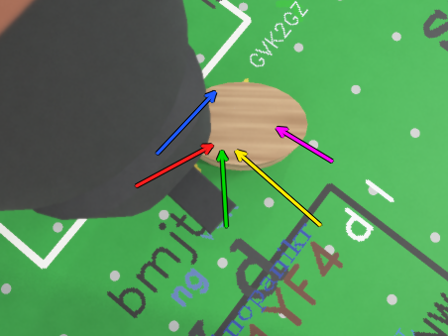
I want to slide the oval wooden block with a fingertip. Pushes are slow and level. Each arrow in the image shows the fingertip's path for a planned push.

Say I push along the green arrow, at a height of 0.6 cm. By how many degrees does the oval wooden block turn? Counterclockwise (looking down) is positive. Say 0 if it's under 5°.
-30
